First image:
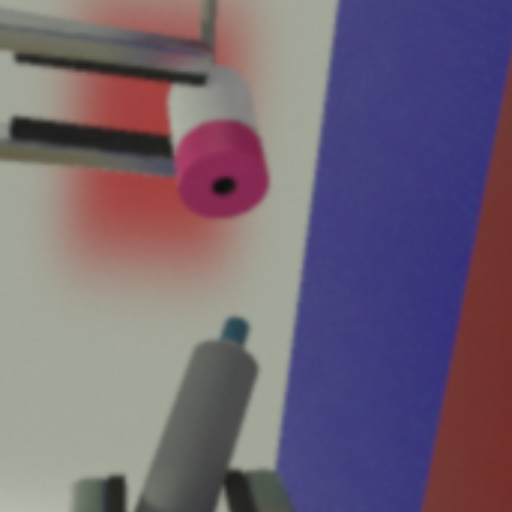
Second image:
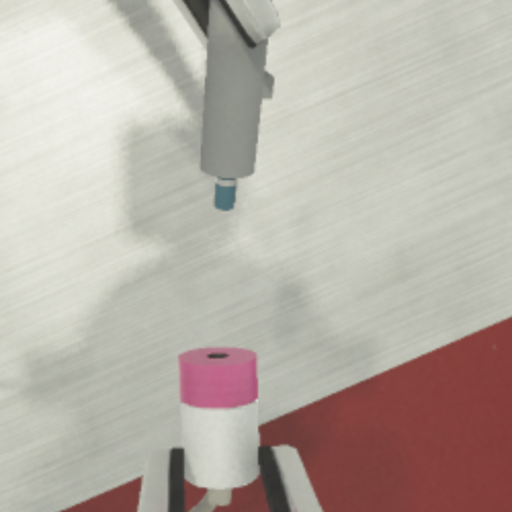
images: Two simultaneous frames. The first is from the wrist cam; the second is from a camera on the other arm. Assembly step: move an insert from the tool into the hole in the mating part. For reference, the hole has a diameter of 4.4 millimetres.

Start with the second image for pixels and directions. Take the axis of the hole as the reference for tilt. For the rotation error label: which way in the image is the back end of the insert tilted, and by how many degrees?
Right, 6°

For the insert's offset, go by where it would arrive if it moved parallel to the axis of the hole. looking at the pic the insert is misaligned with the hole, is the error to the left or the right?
to the right

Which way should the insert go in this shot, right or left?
It should go left.

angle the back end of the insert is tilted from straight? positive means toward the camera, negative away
+21°

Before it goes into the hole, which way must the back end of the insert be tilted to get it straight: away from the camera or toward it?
The back end must be tilted 21° away from the camera.
